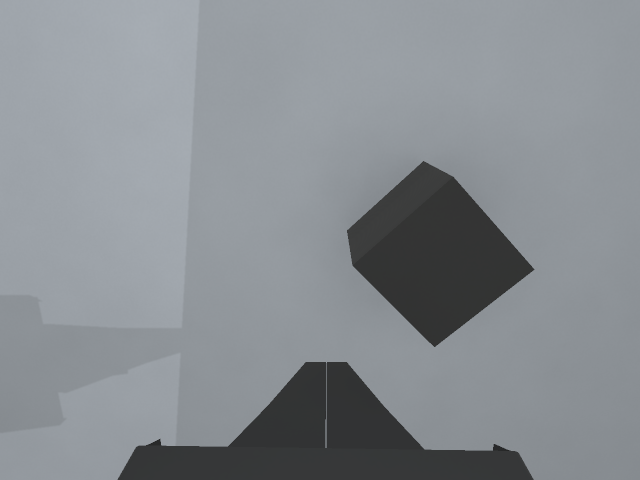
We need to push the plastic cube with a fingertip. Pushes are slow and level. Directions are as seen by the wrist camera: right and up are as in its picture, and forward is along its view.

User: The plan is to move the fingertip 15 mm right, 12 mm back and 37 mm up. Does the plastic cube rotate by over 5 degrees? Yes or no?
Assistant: Yes

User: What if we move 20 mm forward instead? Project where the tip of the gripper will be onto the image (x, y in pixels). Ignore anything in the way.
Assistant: (325, 351)

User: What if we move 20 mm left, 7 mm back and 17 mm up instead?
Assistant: (265, 320)

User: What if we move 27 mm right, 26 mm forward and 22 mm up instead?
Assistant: (393, 292)
